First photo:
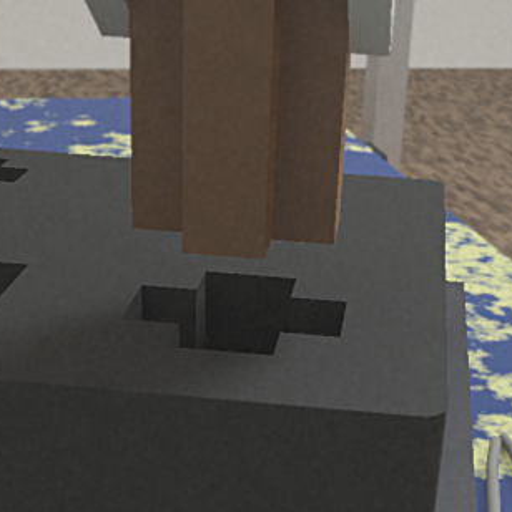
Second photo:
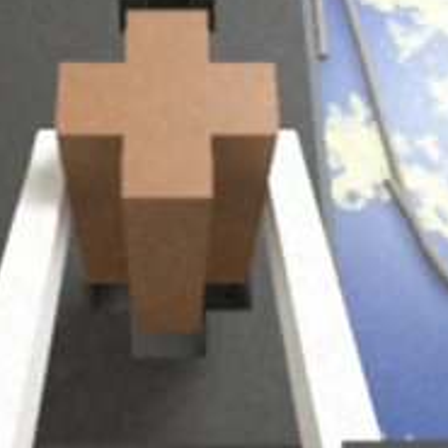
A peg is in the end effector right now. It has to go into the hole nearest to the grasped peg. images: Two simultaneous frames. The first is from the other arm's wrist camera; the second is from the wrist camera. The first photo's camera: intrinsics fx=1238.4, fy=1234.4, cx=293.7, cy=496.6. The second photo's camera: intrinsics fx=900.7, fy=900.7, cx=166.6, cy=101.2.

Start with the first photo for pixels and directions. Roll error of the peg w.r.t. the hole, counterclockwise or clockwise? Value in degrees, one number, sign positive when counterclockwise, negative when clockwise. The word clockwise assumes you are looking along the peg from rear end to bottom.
0
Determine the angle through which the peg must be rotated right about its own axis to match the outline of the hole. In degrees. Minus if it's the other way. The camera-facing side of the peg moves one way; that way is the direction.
0
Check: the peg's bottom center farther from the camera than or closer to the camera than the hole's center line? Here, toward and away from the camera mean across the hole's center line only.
Closer
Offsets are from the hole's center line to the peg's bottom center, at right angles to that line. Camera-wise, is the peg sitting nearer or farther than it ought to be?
nearer
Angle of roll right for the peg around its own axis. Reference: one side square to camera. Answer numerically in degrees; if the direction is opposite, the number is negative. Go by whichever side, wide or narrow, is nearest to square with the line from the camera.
-8
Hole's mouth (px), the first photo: [236, 310]
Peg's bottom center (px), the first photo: [238, 224]
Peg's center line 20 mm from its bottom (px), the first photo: [241, 118]
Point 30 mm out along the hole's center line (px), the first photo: [240, 160]
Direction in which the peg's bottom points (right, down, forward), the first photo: [-0.05, 0.87, 0.49]
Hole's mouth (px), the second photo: [167, 273]
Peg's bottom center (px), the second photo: [167, 253]
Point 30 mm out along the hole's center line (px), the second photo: [166, 226]
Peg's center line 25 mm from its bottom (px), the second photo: [167, 210]
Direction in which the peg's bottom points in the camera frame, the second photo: [0.00, 0.52, 0.85]
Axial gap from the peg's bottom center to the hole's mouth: 0.018 m
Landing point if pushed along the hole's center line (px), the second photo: [167, 280]
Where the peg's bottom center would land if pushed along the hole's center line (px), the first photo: [235, 313]
